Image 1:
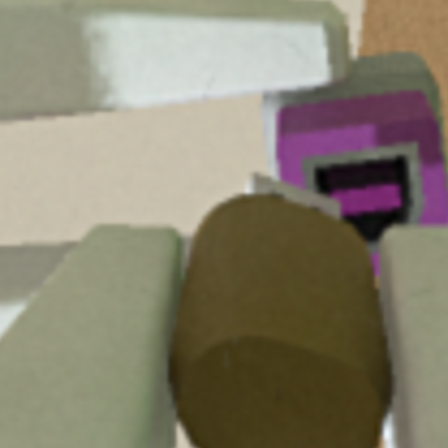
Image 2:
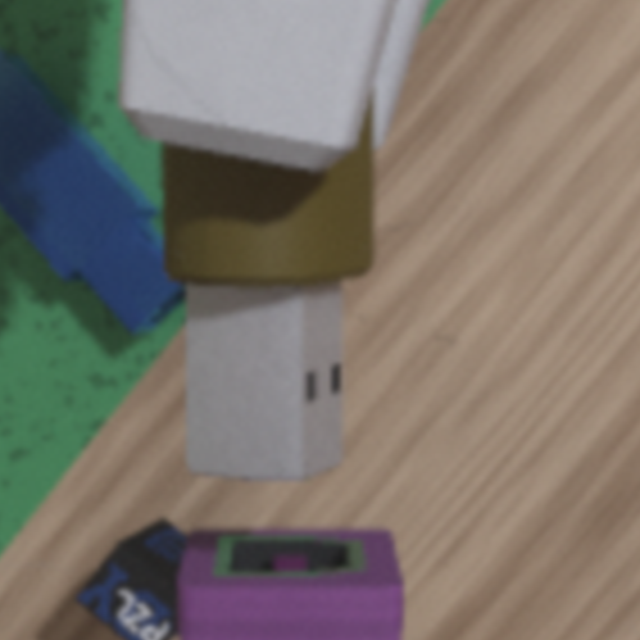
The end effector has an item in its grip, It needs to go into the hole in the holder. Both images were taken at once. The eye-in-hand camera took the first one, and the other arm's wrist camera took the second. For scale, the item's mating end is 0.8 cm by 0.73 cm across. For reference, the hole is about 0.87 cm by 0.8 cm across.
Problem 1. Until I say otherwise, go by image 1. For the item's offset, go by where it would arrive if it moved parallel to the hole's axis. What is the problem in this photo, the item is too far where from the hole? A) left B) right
A
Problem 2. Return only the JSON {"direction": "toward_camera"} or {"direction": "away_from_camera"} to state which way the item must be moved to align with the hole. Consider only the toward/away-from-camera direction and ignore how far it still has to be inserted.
{"direction": "away_from_camera"}
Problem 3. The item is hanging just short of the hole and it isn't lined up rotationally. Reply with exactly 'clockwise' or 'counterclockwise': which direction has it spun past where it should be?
clockwise
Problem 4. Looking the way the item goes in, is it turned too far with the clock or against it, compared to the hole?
With it
